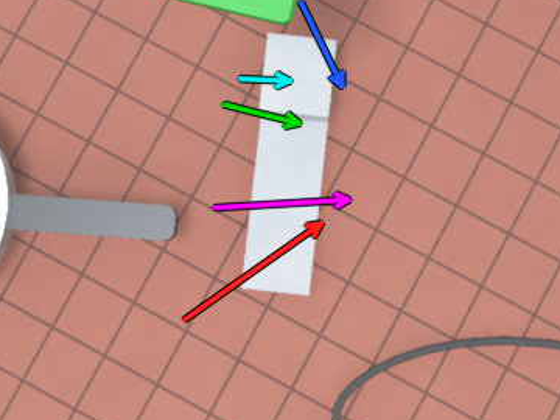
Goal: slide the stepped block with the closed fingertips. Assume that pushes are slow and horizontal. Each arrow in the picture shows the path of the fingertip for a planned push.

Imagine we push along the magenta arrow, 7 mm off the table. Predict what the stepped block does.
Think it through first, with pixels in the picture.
The push goes from (215, 207) to (348, 199).
In the picture, it goes mostly right.
The center of mass is at (293, 131).
The push's line passes below the center of mass.
Pushing right, below the center of mass, turns it counterclockwise.
Answer: It slides, and turns counterclockwise by about 45° (seen from above).
